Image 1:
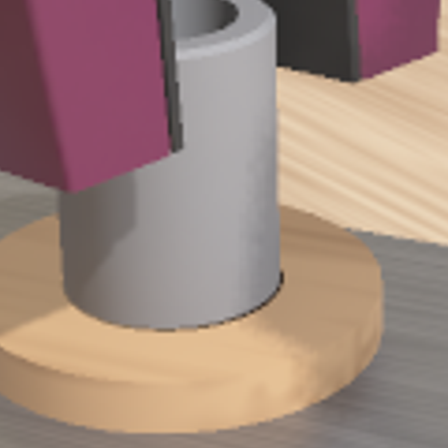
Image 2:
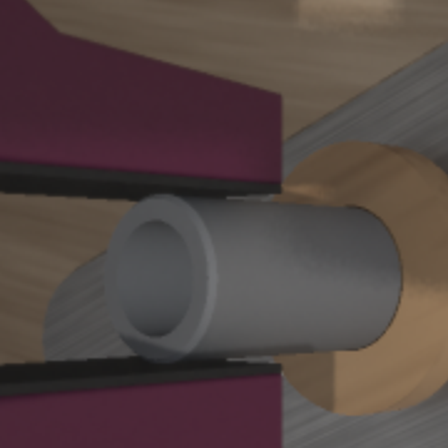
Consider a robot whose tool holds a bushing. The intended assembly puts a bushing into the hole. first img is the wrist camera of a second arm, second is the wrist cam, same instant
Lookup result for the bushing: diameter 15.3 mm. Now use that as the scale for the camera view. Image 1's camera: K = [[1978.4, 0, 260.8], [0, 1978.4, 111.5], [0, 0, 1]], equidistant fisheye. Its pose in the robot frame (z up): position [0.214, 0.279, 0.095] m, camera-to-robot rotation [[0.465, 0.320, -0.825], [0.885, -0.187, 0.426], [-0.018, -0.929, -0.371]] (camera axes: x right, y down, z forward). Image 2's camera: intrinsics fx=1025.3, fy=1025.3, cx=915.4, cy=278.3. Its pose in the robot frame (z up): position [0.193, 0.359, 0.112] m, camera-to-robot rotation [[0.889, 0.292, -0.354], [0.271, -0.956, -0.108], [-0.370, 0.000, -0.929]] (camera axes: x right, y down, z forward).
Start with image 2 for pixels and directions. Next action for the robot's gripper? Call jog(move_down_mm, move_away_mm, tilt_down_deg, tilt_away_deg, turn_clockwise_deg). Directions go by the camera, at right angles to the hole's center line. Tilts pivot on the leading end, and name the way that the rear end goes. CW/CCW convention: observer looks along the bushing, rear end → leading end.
jog(0.0, 0.0, 0, 0, 0)
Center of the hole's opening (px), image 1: (172, 279)
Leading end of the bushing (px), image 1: (171, 277)
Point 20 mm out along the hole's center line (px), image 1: (162, 10)
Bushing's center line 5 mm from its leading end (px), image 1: (168, 212)
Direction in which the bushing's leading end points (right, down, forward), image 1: [0.02, 0.93, 0.37]
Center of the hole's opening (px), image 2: (349, 278)
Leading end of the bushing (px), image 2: (347, 278)
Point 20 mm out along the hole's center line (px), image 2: (151, 278)
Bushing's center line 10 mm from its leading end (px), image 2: (257, 278)
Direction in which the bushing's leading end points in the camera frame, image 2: [0.37, 0.00, 0.93]
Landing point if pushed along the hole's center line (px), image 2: (349, 278)
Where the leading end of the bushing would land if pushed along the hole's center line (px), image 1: (171, 279)
